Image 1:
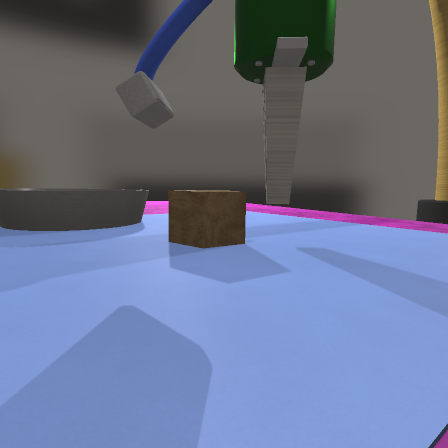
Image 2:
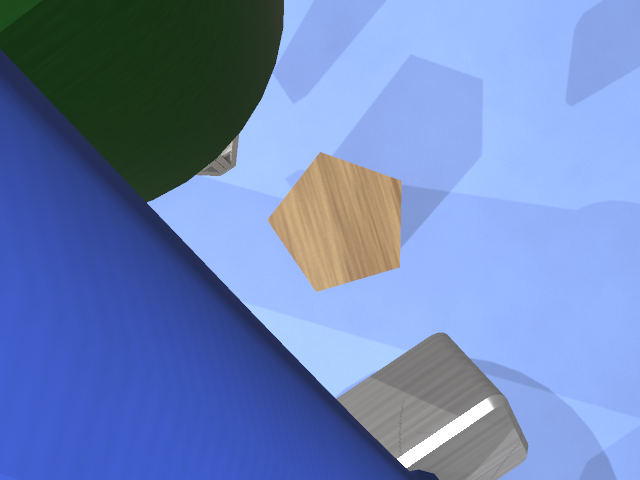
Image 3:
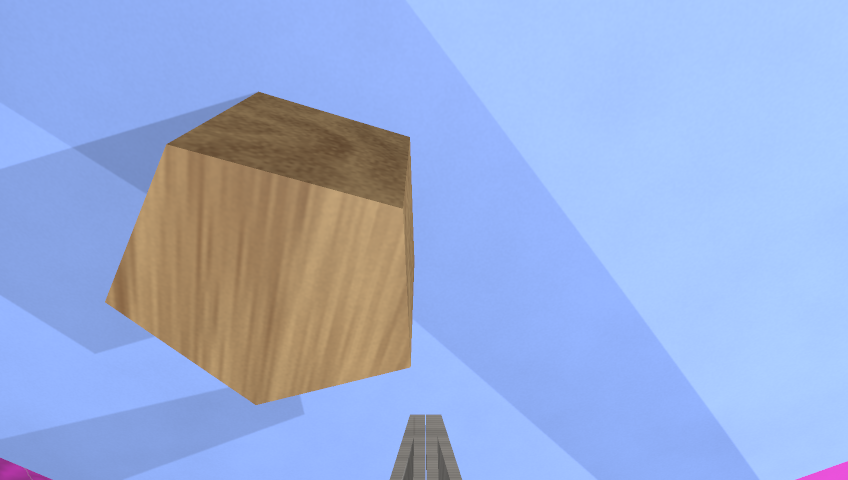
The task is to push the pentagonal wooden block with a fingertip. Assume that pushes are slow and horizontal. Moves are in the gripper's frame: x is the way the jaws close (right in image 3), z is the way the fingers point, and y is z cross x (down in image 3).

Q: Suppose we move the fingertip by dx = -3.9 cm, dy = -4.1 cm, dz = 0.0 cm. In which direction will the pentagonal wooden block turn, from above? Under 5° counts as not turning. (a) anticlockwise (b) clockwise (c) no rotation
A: b

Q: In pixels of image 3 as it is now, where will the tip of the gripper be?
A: [228, 310]

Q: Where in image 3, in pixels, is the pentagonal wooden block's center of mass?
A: [299, 244]
